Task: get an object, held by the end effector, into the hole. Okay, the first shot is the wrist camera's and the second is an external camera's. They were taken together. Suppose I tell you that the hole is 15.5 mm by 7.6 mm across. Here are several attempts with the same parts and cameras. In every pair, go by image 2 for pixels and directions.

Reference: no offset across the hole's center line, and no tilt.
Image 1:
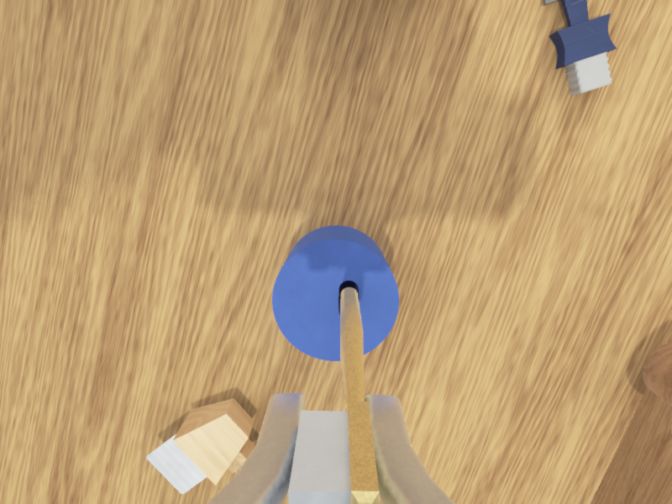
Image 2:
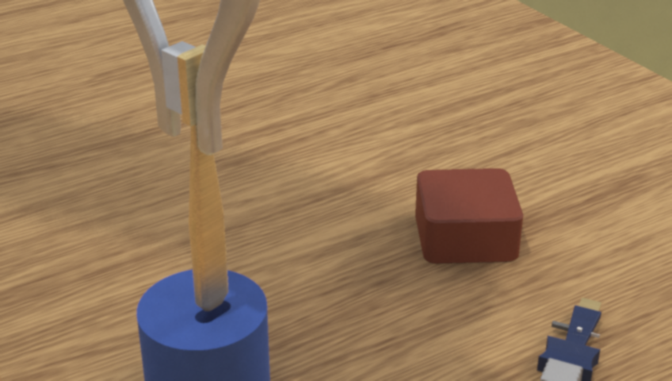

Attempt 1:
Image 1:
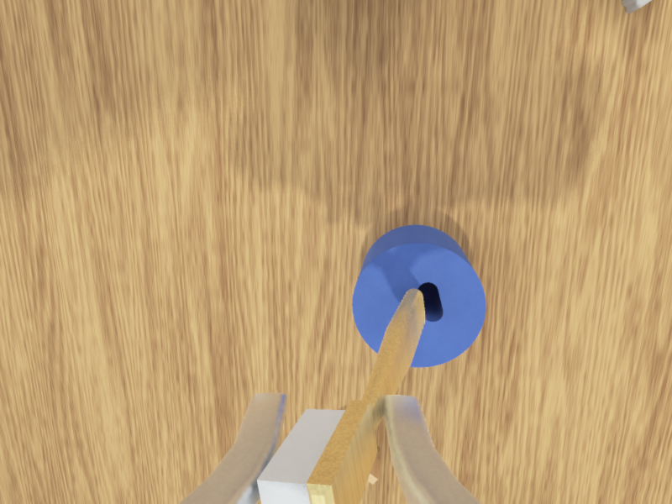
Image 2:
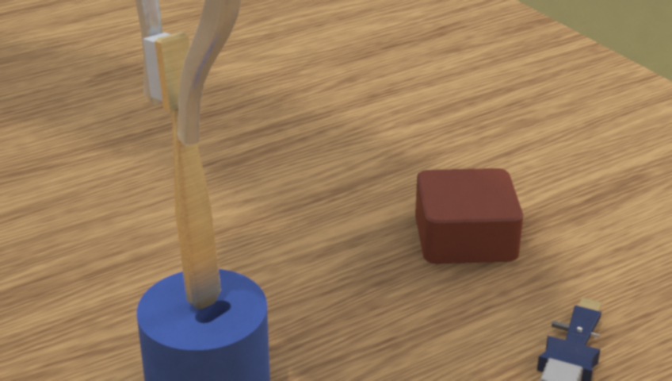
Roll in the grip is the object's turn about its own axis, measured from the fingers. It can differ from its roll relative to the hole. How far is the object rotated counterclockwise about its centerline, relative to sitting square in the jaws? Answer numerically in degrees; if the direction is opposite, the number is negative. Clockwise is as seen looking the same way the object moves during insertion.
+10
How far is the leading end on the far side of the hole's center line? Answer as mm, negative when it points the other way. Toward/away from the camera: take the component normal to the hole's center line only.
+4.0
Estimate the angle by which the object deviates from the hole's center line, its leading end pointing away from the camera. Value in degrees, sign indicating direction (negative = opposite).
-9
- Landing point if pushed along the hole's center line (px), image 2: [205, 305]

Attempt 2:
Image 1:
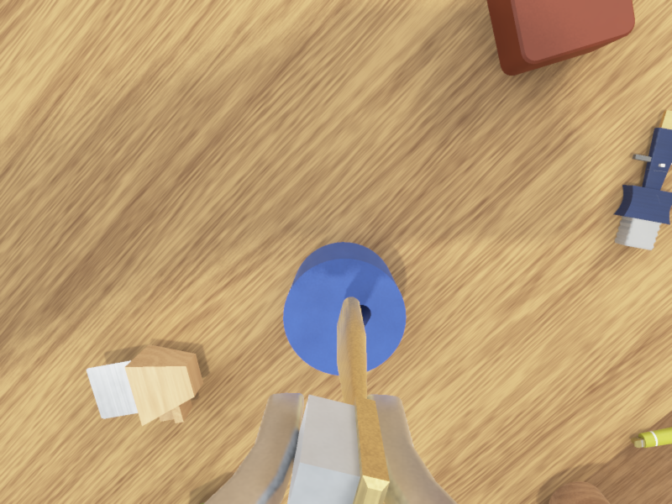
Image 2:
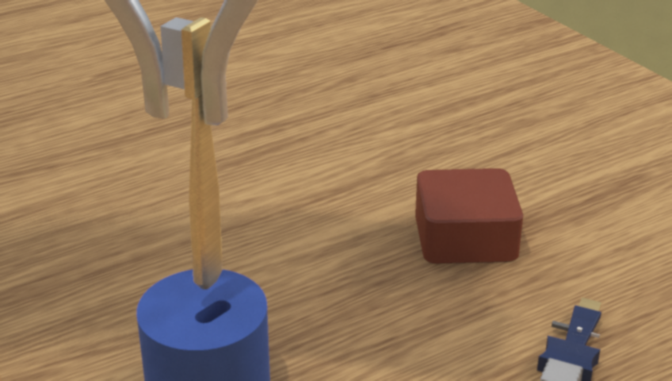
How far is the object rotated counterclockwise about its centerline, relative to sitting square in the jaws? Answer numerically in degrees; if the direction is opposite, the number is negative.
-14
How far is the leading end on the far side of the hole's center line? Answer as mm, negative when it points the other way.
+7.5
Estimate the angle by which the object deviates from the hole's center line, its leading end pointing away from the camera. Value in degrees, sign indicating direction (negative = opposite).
-2
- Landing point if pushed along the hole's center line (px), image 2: [209, 299]

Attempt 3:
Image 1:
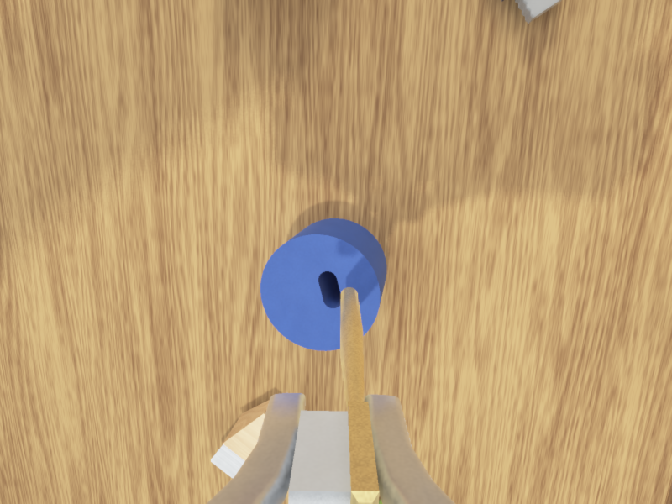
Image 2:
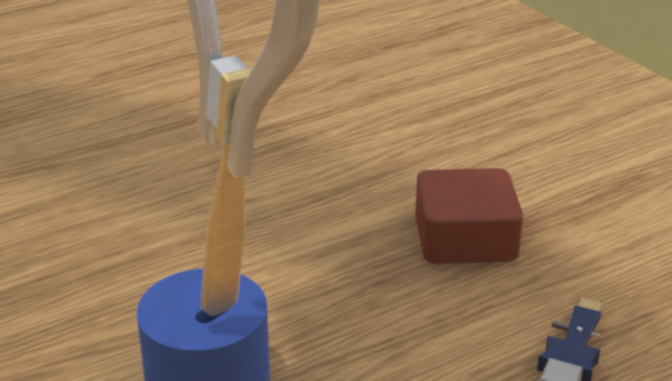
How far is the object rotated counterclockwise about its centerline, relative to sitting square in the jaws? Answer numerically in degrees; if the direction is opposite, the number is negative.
0
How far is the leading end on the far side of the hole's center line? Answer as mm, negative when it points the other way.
-8.5
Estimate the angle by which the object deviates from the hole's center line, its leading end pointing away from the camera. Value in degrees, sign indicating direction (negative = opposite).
+8
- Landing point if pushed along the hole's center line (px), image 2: [219, 325]

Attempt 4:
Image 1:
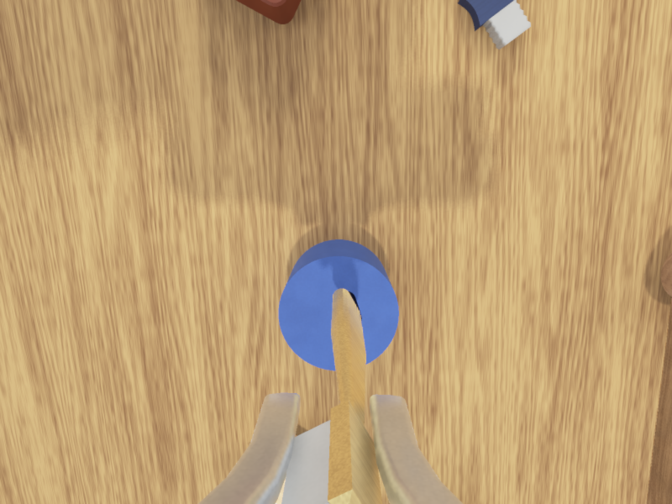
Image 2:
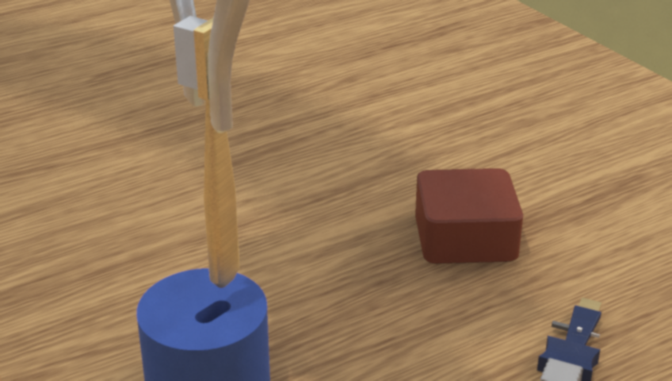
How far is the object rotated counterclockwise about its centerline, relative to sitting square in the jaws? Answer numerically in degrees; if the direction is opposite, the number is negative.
+30
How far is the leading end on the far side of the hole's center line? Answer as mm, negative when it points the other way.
+3.8
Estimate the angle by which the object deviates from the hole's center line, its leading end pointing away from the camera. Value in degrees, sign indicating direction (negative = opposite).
0
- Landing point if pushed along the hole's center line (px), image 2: [226, 304]

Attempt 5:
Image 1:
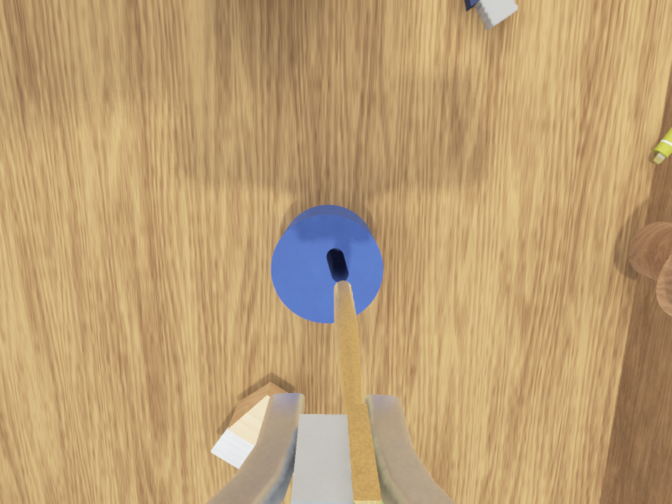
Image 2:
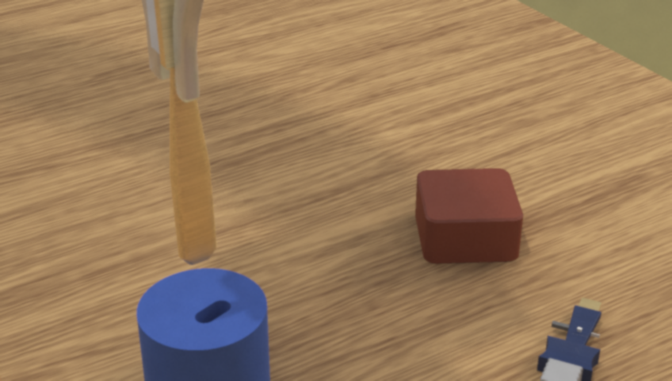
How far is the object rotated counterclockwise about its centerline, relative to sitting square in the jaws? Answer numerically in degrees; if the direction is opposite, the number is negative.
0
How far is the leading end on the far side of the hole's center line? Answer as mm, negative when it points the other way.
-3.4
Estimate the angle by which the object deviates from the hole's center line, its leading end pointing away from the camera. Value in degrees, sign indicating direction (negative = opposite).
+1
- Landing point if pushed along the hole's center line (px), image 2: [203, 318]
